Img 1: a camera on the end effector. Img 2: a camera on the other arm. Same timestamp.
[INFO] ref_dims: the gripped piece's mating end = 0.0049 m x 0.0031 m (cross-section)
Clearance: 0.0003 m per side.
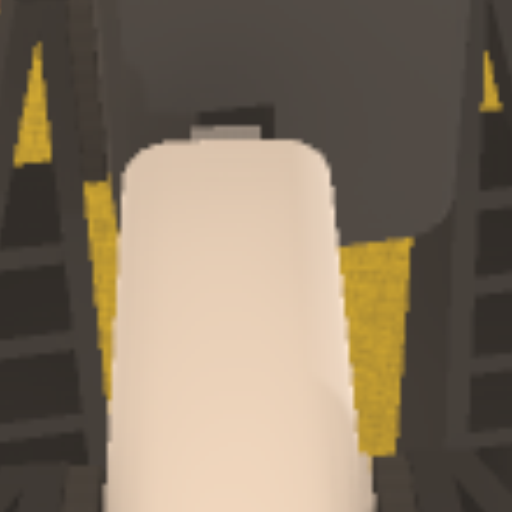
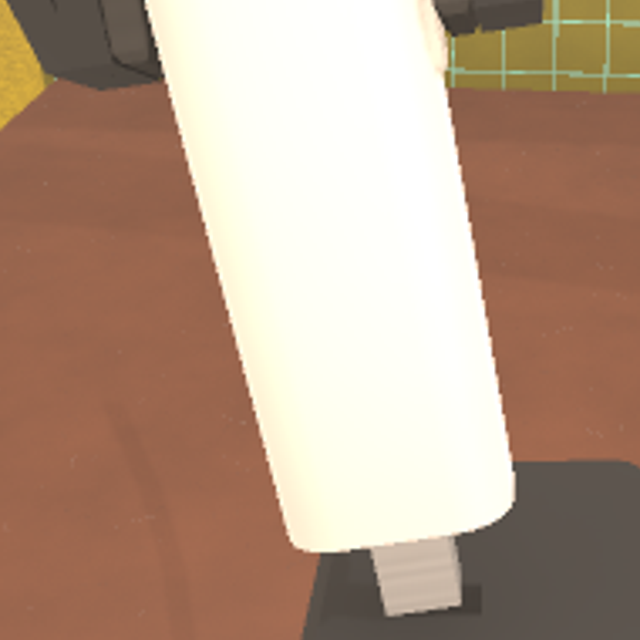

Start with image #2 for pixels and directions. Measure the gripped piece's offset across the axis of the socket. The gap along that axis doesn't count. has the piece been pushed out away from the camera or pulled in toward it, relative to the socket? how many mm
pulled in toward the camera, 0.7 mm

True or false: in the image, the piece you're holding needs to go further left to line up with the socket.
False

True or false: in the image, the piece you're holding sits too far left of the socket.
True

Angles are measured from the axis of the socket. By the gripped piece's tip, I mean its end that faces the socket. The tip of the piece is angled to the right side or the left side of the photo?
It is angled to the right side.

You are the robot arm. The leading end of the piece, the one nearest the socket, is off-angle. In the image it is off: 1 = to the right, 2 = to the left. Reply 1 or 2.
1

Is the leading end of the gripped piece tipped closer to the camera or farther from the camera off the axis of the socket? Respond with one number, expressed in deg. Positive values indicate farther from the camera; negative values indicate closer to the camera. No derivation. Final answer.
-3
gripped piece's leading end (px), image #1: (226, 143)
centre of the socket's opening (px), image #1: (237, 128)
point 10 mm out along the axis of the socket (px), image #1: (261, 219)
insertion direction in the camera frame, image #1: [-0.20, -0.64, 0.74]
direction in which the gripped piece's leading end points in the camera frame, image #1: [-0.06, -0.61, 0.79]
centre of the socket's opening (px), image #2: (440, 599)
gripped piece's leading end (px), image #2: (425, 599)
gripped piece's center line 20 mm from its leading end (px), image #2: (362, 311)
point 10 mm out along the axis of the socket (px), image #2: (433, 466)
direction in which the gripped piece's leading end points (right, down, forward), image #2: [0.14, 0.90, 0.42]
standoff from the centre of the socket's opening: 0.6 mm
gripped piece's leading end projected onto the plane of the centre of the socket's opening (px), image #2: (426, 606)
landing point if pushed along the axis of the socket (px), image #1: (225, 138)

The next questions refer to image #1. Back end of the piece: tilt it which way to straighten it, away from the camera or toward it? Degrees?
Away from the camera, 4°

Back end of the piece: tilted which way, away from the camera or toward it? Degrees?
Toward the camera, 4°
